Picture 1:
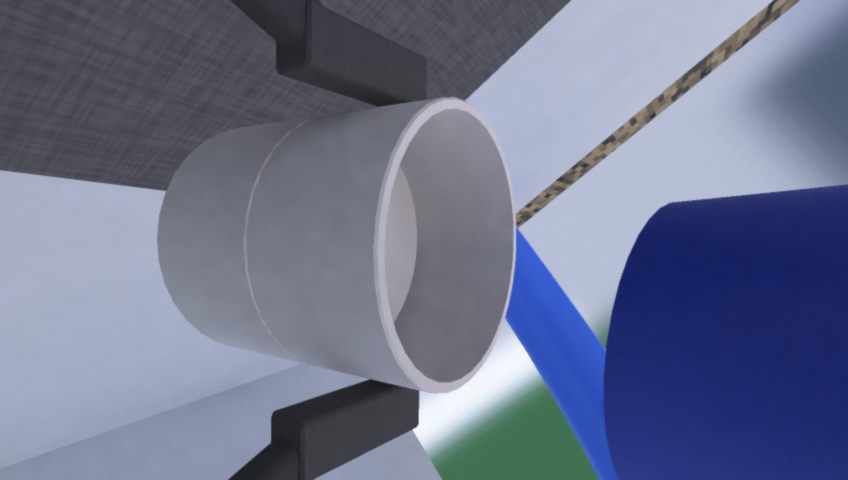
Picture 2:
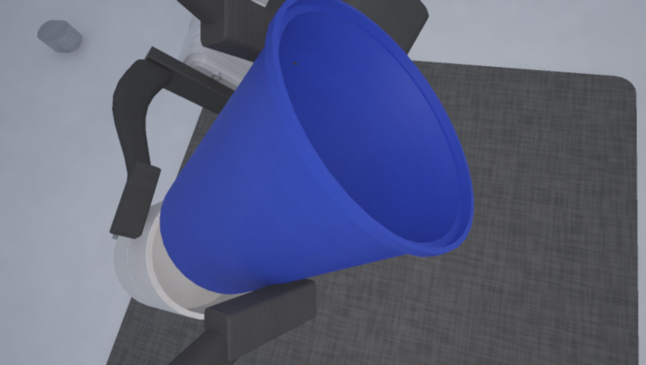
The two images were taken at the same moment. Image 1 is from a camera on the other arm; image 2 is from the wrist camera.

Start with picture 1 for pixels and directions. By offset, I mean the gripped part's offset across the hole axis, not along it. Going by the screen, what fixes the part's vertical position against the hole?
Bring it higher
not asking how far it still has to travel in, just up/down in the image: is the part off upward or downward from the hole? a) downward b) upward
a
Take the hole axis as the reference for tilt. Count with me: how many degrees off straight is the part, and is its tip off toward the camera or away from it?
15 degrees, away from the camera.
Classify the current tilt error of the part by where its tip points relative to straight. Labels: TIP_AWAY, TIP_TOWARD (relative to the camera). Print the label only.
TIP_AWAY
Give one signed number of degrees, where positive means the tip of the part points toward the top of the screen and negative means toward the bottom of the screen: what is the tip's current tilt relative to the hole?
2
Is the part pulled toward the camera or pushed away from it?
pulled
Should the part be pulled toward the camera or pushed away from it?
pushed
